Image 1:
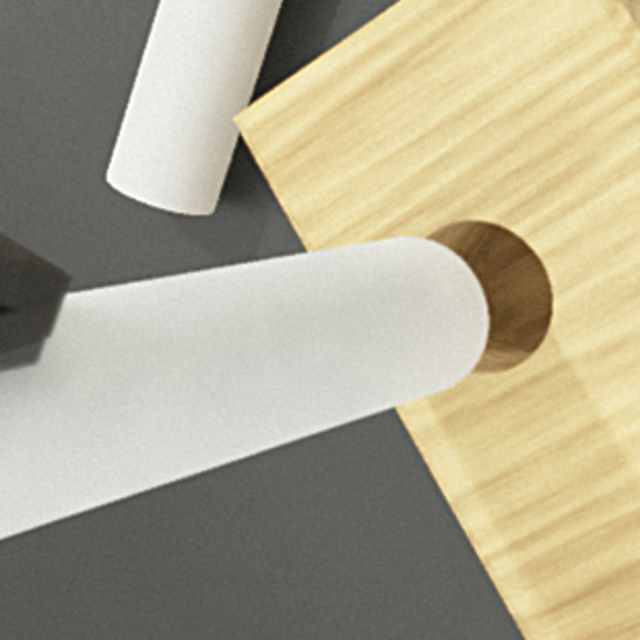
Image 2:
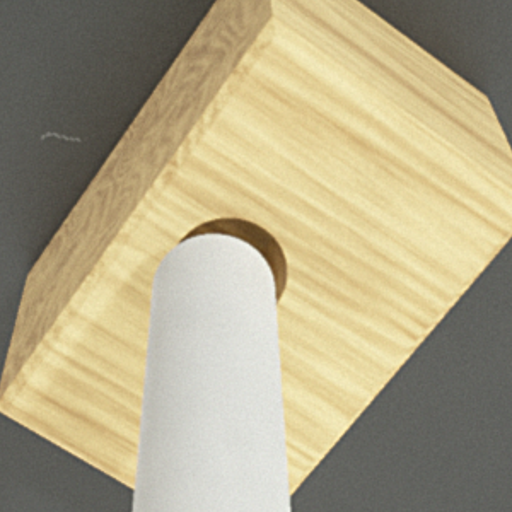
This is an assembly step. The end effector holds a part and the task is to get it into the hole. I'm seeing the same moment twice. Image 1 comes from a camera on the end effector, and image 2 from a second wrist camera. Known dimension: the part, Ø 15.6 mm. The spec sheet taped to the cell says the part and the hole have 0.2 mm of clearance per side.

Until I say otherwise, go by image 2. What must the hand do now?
Move the part 2 mm to the right and 2 mm further from the camera. Then push it straight in.

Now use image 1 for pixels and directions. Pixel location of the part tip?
(412, 315)

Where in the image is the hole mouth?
(476, 296)

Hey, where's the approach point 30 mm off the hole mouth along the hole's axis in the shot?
(347, 328)

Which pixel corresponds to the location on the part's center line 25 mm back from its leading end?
(296, 344)

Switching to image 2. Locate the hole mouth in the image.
(228, 273)

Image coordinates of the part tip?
(213, 291)

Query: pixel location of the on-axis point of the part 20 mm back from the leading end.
(212, 363)

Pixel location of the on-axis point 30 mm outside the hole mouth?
(229, 378)

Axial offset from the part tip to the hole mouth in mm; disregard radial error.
10 mm

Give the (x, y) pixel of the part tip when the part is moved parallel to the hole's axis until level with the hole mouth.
(213, 259)

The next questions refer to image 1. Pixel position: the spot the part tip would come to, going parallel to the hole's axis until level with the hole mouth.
(452, 305)
